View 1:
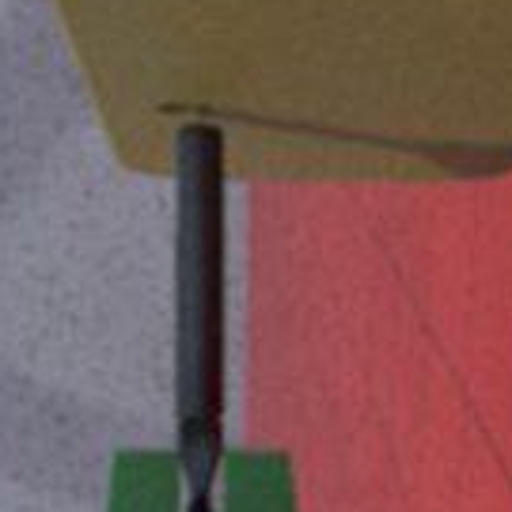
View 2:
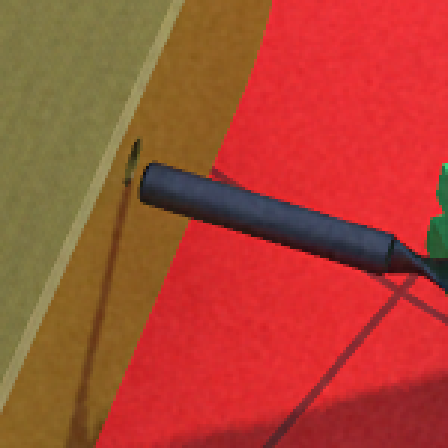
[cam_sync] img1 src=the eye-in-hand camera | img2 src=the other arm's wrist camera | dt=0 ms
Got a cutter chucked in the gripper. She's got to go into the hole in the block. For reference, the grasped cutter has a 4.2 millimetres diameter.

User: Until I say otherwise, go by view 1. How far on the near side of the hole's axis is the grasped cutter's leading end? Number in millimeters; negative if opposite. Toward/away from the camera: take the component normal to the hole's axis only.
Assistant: -1
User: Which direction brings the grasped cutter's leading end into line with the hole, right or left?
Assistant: left
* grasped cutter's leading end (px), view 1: (200,127)
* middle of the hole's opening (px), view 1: (185,109)
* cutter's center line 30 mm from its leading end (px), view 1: (200,479)
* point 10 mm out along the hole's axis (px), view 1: (184,225)
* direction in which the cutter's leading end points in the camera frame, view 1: [0.00, -1.00, -0.04]
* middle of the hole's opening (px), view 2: (133,162)
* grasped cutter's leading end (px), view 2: (144,181)
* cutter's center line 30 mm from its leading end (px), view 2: (442,272)
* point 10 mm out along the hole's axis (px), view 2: (232,191)
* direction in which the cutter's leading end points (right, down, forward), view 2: [-0.95, -0.31, 0.11]
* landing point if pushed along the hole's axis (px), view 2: (130,176)
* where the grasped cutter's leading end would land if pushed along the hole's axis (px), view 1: (200,111)
